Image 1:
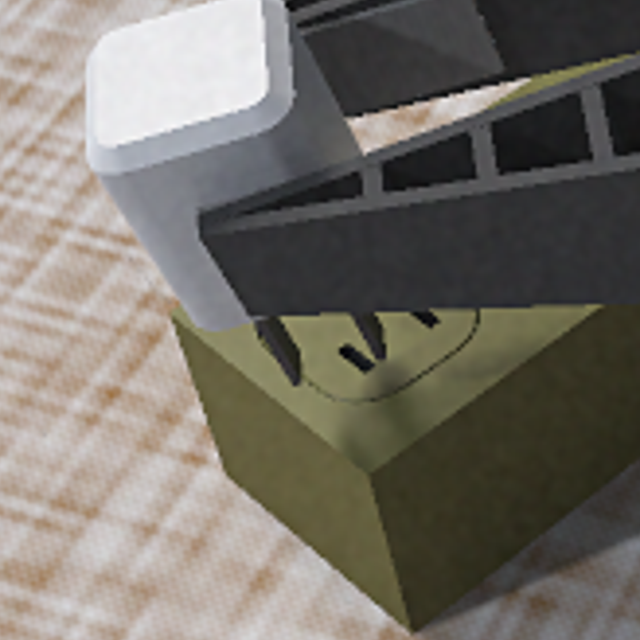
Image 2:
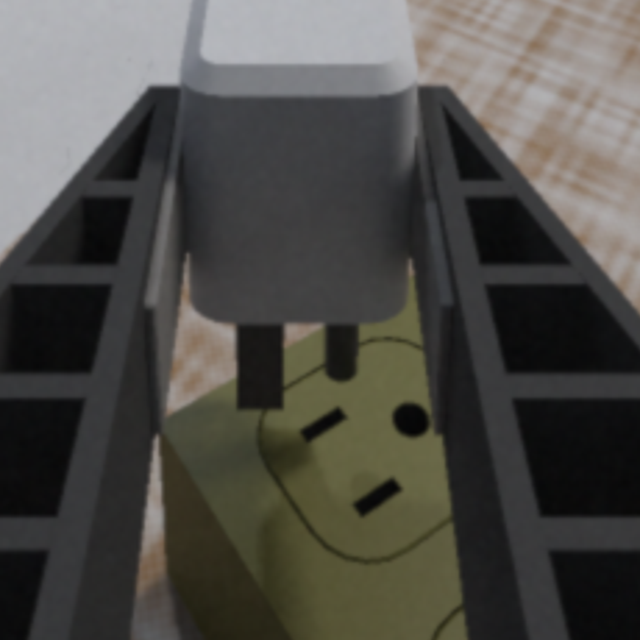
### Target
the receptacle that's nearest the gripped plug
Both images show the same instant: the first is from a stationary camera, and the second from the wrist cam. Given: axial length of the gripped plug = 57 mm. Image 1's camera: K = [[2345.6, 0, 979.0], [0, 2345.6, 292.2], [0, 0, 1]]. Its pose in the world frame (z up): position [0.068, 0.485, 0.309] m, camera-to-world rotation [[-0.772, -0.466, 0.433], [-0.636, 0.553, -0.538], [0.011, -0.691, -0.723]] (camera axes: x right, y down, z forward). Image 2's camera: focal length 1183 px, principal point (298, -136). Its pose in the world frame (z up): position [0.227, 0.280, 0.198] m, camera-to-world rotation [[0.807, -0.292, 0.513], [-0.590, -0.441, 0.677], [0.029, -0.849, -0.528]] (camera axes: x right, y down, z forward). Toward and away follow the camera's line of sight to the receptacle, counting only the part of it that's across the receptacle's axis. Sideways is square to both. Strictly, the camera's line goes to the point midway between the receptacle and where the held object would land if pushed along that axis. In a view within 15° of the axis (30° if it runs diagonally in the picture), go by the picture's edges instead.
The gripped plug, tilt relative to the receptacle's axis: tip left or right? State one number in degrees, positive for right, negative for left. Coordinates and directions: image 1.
10.4
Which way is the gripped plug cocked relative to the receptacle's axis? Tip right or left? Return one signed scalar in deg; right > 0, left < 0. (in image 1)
10.4
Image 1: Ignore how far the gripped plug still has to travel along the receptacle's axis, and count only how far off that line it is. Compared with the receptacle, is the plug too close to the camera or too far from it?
Too close
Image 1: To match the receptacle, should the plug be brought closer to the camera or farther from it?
Farther
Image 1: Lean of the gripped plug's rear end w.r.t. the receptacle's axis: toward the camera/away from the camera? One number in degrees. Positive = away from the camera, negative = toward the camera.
-0.5
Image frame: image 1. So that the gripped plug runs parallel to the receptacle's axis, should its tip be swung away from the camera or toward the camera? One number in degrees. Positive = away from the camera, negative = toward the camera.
-0.5
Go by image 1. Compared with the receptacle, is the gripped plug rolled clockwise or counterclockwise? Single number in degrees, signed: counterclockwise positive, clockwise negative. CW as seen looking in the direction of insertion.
-34.5
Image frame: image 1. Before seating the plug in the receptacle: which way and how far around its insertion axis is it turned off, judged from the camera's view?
clockwise 34.5°
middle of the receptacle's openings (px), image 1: (368, 319)
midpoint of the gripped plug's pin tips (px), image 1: (337, 333)
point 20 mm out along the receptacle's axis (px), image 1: (344, 228)
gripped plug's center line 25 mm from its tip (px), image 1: (272, 224)
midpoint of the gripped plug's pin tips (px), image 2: (298, 372)
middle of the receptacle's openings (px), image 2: (378, 440)
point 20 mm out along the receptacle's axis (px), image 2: (388, 351)
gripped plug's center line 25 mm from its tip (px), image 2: (298, 226)
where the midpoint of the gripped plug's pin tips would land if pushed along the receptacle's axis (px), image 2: (296, 415)
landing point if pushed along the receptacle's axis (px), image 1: (349, 378)
